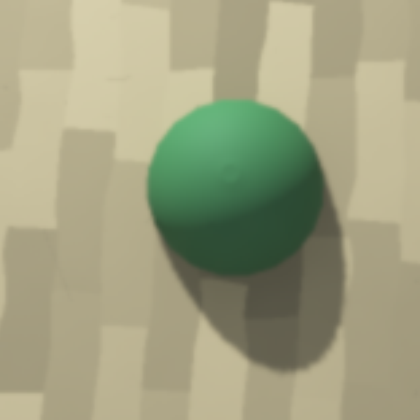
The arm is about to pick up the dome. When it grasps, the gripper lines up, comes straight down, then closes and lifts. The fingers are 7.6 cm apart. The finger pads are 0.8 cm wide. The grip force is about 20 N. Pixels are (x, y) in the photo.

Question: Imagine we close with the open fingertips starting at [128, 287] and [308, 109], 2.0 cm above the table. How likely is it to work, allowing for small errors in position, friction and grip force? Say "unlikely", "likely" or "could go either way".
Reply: unlikely
